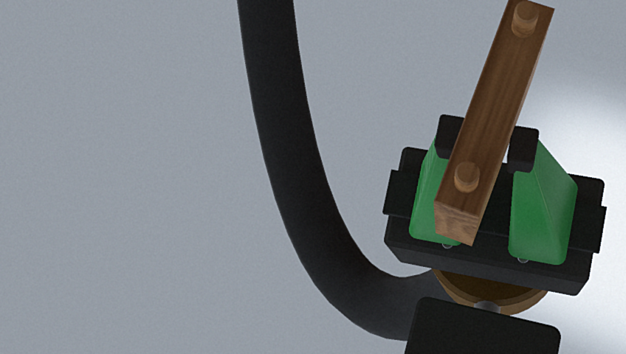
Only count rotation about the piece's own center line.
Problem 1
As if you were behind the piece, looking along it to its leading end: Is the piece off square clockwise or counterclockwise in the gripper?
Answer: Counterclockwise
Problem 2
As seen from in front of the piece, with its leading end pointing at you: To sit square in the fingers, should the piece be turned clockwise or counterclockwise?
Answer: Counterclockwise
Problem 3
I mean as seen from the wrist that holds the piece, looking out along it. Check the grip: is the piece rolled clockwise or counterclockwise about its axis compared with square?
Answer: Counterclockwise
